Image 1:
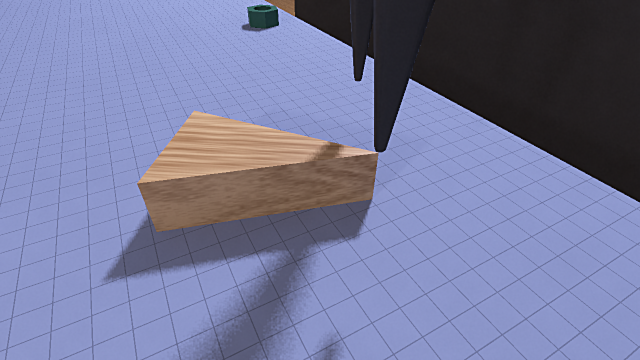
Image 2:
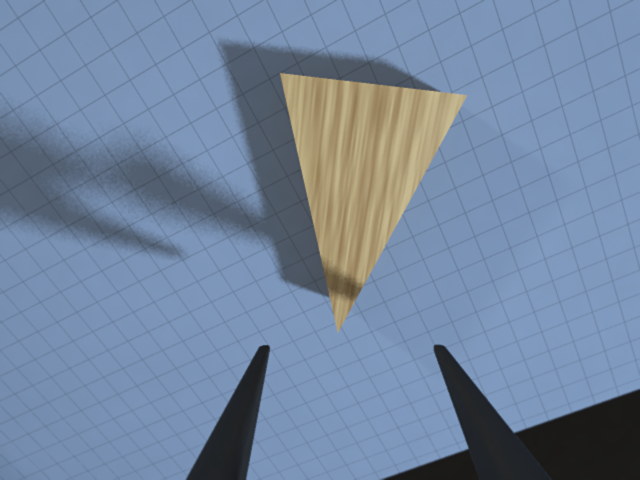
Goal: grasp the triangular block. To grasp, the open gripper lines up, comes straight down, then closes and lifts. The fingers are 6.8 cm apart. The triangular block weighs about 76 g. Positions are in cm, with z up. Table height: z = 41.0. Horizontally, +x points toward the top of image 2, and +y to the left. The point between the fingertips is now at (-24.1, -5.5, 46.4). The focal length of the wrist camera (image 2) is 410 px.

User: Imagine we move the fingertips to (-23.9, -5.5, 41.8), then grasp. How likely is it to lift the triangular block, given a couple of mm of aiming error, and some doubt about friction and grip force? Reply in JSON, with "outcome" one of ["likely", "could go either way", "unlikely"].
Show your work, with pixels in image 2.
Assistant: Open fingertips: (280, 292) and (411, 291)
Their height above the table: 0.8 cm
Way in: clear.
The fingers overlap it by 2.4 cm from their tips.
Width at the pads: 0.6 cm
Once gripped, the pads press on it about 20° from head-on.
Weight: about 76 g
Center of mass: (357, 172), 6.5 cm horizontally from the middle of where it's gripped
The pads can hold that.
Answer: {"outcome": "likely"}

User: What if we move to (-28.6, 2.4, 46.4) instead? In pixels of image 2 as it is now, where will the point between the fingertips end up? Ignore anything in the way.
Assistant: (176, 429)

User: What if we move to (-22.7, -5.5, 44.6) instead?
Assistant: (349, 296)
